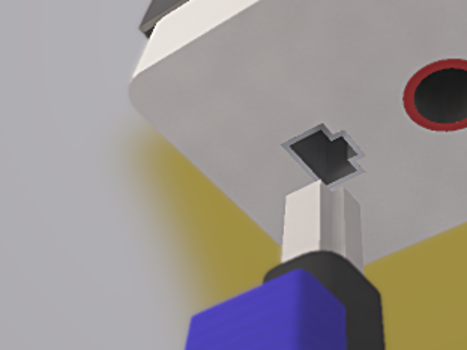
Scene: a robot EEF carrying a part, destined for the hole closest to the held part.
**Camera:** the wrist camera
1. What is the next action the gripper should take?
It's lined up and straight, so slide it straight in.
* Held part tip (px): [323, 207]
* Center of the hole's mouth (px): [323, 158]
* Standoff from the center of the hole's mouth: 1.2 cm
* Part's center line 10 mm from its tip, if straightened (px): [323, 258]
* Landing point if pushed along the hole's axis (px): [323, 157]
